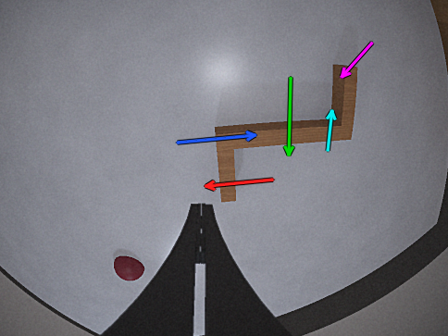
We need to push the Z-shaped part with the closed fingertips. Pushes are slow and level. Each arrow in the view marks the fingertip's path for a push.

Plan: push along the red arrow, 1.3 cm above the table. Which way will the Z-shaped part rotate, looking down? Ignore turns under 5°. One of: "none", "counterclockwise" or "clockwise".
clockwise
